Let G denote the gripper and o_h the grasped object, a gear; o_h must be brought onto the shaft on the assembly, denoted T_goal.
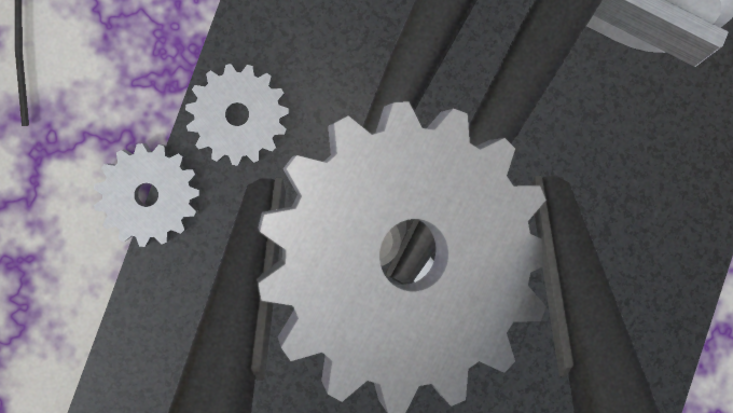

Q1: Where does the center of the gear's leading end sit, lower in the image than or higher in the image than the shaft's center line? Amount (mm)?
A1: 1 mm higher
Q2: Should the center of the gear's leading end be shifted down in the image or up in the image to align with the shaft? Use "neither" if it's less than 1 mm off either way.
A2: Down
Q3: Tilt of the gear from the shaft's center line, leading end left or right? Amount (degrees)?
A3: 17° left
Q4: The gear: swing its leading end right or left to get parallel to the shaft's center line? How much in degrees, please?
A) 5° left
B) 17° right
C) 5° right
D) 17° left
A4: B
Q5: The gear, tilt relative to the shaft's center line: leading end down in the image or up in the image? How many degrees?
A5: 0°
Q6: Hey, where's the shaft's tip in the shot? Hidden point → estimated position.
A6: (373, 241)
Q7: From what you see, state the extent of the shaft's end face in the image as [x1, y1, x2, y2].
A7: [354, 221, 392, 260]
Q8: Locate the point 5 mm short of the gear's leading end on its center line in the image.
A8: (410, 253)
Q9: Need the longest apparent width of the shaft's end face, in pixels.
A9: 39
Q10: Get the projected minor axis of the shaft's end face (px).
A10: 38
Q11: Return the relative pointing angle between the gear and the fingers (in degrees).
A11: 57
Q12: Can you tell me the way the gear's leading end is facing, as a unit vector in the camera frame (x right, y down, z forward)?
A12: [-0.25, 0.09, 0.96]
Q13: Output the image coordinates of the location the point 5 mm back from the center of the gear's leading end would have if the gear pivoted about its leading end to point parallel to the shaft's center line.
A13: (402, 253)
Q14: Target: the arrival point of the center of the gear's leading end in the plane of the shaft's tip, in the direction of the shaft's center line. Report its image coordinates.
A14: (408, 235)
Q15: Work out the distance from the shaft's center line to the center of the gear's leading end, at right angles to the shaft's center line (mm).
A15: 8
